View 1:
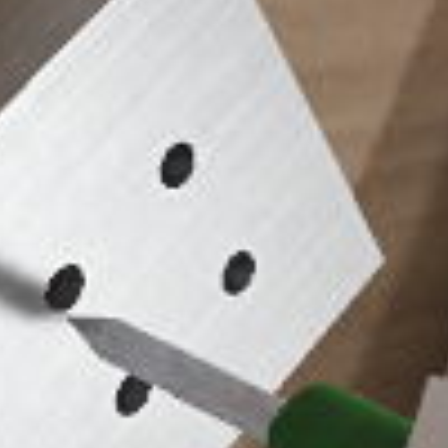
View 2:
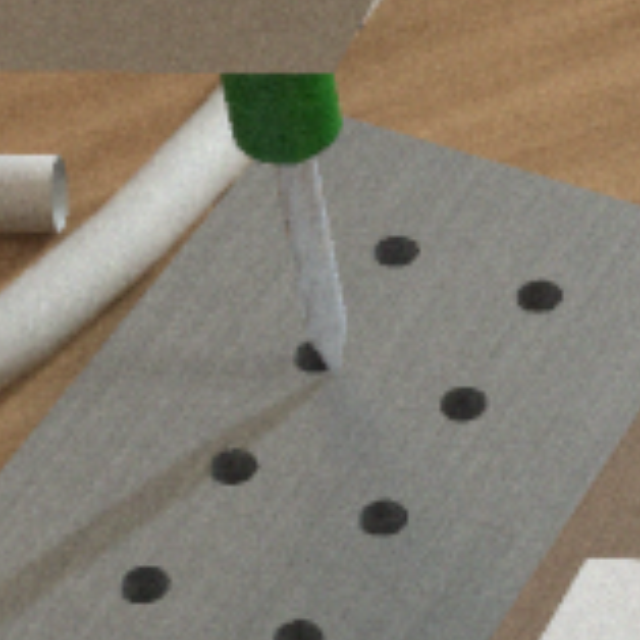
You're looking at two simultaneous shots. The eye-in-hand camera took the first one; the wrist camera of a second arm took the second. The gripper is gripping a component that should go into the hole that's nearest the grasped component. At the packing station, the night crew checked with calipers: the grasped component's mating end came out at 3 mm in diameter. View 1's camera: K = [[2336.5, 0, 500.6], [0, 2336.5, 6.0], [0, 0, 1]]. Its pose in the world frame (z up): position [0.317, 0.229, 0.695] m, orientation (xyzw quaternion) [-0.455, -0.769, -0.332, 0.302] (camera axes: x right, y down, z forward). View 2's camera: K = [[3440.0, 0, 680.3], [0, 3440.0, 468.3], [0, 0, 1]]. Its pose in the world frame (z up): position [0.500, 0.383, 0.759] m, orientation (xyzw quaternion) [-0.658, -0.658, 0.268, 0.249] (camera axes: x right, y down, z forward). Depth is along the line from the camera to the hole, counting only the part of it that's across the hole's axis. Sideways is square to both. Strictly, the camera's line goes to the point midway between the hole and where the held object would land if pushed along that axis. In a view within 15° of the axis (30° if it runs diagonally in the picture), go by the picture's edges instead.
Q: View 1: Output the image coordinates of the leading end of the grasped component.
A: x=69, y=317

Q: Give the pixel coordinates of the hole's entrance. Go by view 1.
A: x=65, y=288

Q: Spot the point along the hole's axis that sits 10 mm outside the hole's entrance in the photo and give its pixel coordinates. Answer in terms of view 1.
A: x=162, y=333

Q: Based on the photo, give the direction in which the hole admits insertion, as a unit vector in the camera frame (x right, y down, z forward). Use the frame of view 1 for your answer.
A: [-0.77, -0.24, 0.60]

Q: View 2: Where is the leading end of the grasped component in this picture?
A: x=334, y=371

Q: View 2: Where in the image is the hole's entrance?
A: x=317, y=356

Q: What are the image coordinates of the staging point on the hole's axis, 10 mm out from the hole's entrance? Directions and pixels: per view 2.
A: x=302, y=258

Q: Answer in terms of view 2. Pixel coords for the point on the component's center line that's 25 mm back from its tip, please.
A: x=285, y=118

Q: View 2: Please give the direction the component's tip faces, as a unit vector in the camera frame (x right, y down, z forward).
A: [0.06, 0.67, 0.74]

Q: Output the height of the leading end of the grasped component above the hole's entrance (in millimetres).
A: 0.2 mm

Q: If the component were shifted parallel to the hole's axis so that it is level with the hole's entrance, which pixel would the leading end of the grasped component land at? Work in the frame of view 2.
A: x=334, y=373

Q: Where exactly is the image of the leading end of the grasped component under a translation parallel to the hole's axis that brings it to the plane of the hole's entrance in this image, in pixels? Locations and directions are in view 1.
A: x=67, y=317

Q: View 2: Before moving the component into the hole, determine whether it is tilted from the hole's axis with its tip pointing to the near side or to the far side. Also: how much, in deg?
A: Far side, 0.3 degrees

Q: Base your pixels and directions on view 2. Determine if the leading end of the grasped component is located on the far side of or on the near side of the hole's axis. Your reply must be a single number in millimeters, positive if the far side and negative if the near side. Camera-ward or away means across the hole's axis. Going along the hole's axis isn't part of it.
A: -2.0

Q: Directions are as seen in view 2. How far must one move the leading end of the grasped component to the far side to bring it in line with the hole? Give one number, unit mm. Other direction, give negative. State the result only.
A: 2.0

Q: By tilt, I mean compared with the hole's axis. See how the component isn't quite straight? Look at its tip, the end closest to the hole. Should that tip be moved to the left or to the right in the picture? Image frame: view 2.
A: Left

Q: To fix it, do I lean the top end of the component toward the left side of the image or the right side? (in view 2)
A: Right side
